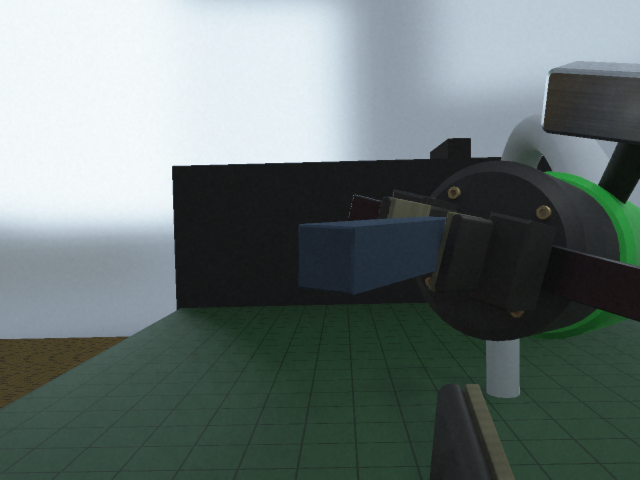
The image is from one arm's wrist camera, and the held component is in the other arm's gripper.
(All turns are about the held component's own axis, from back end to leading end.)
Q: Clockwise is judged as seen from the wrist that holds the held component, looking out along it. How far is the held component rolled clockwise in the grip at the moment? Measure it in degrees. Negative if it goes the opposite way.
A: 11
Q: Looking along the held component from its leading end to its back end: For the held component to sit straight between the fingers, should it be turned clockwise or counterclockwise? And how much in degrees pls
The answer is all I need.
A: Clockwise, 11°
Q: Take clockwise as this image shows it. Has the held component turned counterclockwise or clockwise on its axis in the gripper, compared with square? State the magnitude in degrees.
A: Counterclockwise, 11°
